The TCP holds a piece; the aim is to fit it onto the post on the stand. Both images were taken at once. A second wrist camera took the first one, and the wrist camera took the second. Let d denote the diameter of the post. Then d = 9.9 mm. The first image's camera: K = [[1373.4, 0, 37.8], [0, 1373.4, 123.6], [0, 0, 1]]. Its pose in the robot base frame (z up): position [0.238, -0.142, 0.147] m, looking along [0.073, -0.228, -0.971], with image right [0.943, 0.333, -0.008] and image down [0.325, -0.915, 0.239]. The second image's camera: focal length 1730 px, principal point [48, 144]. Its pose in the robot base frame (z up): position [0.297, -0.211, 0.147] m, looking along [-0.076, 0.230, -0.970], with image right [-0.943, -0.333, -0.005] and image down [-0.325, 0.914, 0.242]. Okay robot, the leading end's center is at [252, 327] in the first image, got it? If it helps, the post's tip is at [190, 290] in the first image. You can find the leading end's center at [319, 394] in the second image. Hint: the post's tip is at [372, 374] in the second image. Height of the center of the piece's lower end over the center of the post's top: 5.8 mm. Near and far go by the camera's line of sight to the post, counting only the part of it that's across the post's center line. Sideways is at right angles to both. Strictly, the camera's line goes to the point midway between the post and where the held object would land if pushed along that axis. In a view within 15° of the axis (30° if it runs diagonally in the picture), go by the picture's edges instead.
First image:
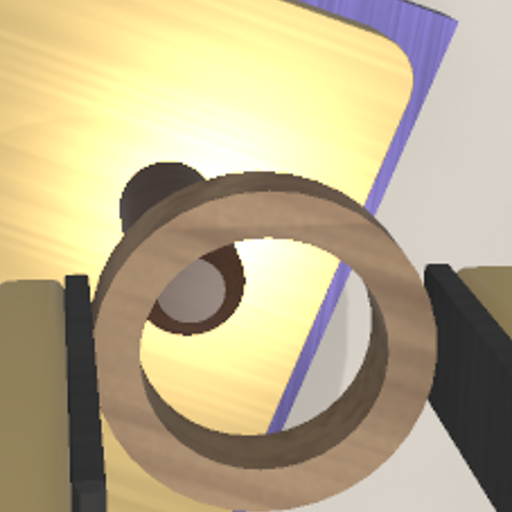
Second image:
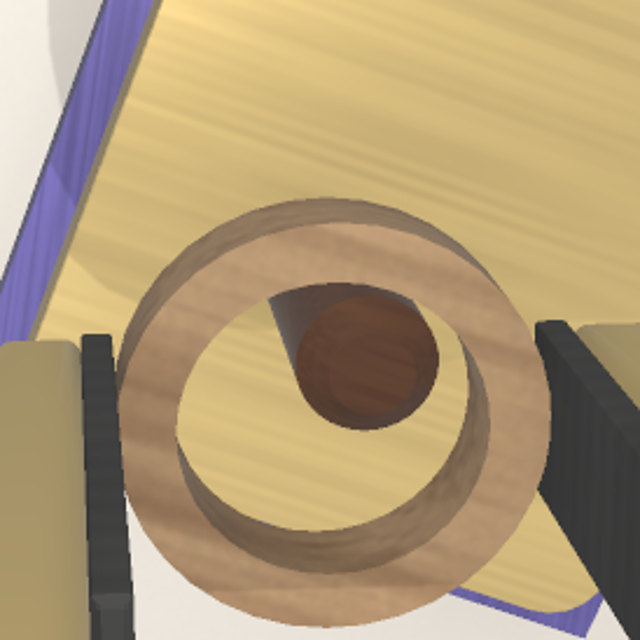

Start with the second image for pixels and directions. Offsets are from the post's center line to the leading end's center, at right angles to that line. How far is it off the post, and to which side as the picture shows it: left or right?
3.7 mm to the left
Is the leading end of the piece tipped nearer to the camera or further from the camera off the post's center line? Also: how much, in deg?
0°
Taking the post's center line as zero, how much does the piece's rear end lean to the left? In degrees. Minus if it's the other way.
0
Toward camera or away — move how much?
2.7 mm away from the camera.
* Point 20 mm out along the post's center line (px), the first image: [218, 391]
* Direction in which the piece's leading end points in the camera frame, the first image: [0.01, -0.24, 0.97]
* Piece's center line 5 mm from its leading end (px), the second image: [330, 425]
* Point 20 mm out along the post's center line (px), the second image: [435, 506]
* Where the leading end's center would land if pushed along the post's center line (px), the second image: [306, 361]
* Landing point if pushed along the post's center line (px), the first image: [243, 301]
